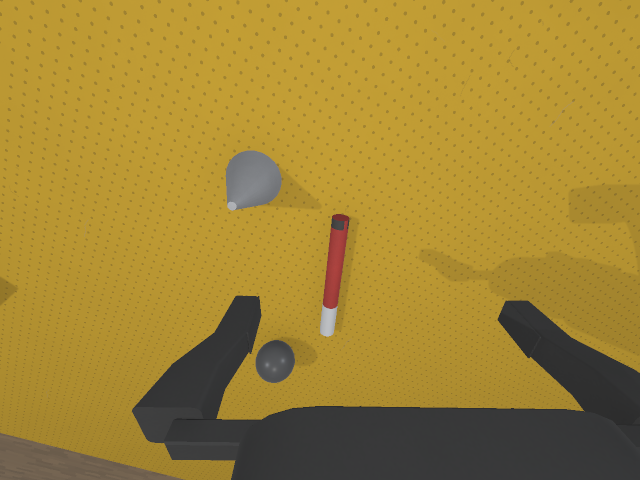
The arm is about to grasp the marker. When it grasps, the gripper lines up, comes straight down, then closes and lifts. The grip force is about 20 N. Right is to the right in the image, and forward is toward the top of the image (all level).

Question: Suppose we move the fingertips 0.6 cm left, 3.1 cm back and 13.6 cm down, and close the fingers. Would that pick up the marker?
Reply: Yes.

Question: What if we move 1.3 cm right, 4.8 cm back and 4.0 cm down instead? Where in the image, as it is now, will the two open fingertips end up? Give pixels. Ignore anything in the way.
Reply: (301, 320) and (461, 323)

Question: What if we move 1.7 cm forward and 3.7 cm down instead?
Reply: (271, 231) and (468, 235)
